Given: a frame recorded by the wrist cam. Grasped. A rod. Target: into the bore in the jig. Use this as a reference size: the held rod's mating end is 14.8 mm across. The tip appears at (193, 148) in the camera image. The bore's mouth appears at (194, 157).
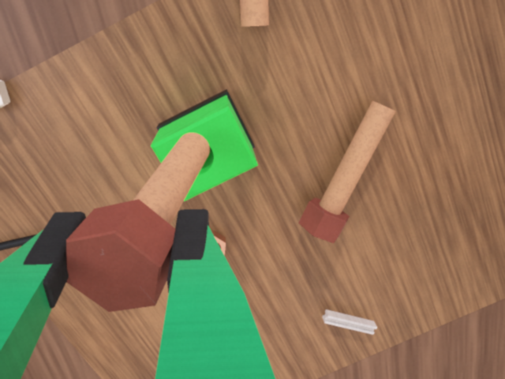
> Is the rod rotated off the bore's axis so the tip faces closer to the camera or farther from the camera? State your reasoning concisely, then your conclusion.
Tip at (193, 148)
50 mm back along its center line: (157, 204)
If it were straight, that would be at (186, 188)
The difference has a component of 22.4 px farther from the camera
At about 2.7 px/mm, that's 22.4 / 2.7 = 8.3 mm
Its rear end leans asin(8.3 / 50) = 10° that way, so its tip points closer to the camera
Final answer: closer
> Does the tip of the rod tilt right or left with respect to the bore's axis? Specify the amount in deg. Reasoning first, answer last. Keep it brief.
Tip at (193, 148)
50 mm back along its center line: (157, 204)
If it were straight, that would be at (186, 188)
The difference has a component of 27.0 px left
At about 2.98 px/mm, that's 27.0 / 2.98 = 9.1 mm
Its rear end leans asin(9.1 / 50) = 10° that way, so its tip points right
Final answer: 10 degrees right
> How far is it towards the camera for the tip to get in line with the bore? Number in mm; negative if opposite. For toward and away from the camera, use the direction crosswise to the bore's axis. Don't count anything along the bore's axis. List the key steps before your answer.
Tip at (193, 148), bore at (194, 157)
Gap along the axis ≈ 15.9 mm
Pushed straight in, it lands at (195, 139)
Its miss has a component of 18.1 px closer to the camera
Scale that way ≈ 1.96 px/mm
Offset = 18.1 / 1.96 = 9.2 mm
Final answer: -9.2
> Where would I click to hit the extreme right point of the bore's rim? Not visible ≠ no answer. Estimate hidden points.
(213, 160)
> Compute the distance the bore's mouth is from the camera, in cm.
20.5 cm
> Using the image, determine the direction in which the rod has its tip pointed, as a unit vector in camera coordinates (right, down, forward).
[0.13, -0.48, 0.87]
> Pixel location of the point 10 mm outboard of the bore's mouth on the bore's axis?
(193, 163)
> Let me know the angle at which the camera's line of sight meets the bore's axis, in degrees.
17
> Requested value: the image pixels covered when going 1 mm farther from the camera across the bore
1.9
